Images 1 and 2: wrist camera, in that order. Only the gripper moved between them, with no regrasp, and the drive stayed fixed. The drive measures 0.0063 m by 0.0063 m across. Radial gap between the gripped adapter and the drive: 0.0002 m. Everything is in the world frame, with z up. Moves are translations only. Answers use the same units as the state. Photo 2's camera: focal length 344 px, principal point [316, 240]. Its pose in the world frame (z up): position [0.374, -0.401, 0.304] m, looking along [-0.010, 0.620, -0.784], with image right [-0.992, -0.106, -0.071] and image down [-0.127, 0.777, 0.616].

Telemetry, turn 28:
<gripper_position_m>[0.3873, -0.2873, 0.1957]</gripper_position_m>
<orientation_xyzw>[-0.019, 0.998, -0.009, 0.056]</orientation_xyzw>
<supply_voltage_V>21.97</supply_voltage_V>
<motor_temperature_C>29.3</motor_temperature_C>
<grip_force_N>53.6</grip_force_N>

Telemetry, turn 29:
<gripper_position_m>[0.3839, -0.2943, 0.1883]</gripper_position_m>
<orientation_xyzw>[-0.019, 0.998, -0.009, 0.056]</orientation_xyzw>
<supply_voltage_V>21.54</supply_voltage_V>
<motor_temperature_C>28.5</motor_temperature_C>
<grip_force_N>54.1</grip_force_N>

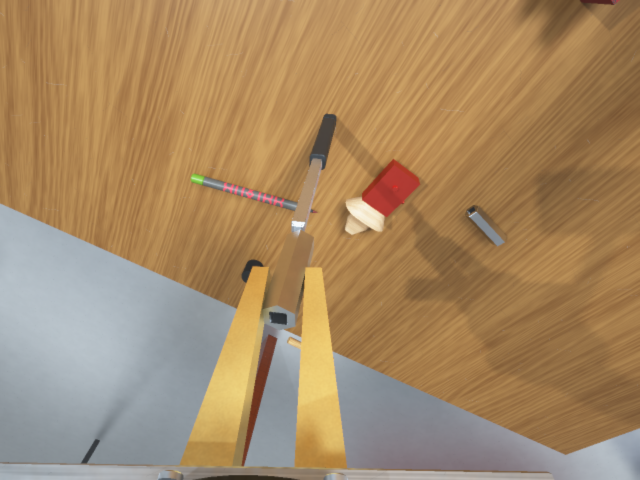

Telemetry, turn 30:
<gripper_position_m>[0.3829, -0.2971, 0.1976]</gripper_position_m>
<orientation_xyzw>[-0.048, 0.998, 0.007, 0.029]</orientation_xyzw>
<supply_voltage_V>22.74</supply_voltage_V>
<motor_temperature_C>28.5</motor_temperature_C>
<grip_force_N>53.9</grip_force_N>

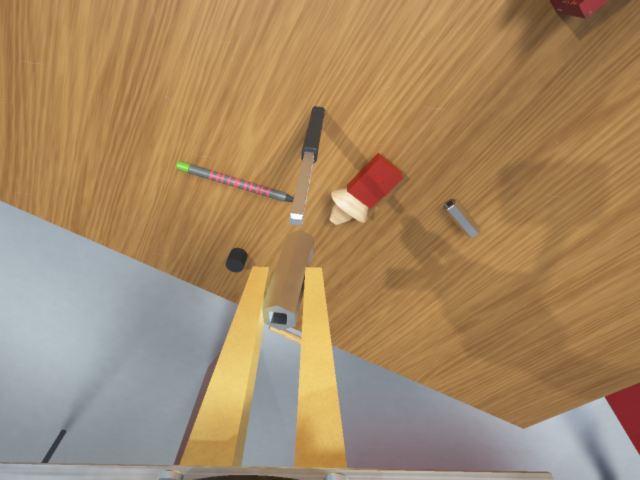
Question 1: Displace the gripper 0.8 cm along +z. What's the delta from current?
[0.0000, 0.0000, 0.0080]

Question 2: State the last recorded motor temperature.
28.5 C

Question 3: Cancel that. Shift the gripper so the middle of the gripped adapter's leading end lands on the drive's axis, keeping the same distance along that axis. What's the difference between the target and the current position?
[0.0040, -0.0040, 0.0000]

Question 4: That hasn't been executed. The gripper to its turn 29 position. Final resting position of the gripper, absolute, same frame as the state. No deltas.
[0.3839, -0.2943, 0.1883]
